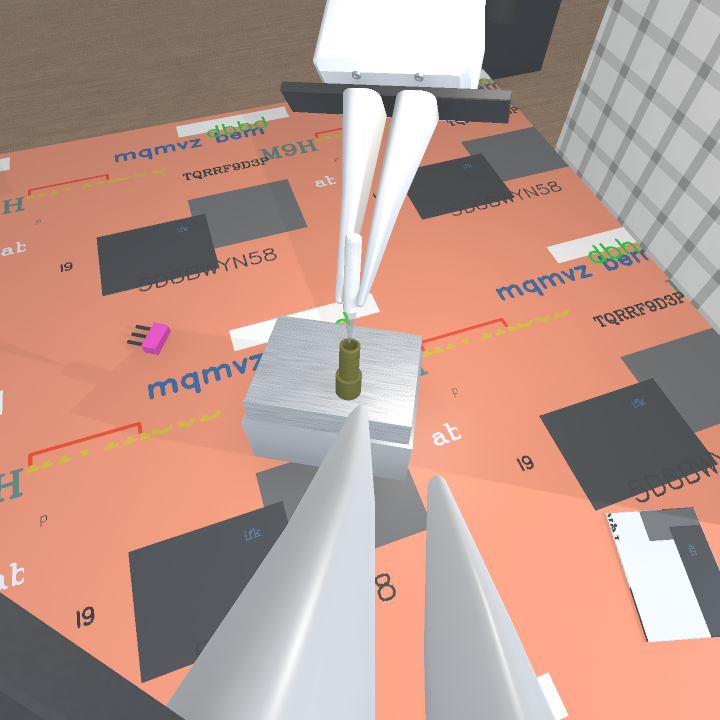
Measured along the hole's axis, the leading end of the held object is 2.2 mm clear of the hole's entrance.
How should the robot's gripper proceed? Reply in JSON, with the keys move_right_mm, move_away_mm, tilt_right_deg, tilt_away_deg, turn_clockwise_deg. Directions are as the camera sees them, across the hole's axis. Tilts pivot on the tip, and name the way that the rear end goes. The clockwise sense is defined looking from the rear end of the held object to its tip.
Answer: {"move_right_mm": 0.4, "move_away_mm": -0.1, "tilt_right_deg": 0, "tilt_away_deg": 0, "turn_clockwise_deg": 0}
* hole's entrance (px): (349, 345)
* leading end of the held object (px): (349, 342)
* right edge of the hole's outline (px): (357, 345)
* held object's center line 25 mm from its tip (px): (350, 309)
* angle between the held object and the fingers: 53°
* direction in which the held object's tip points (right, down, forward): [-0.04, 0.69, 0.72]
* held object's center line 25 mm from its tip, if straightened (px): (350, 309)
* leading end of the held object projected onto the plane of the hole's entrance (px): (349, 344)
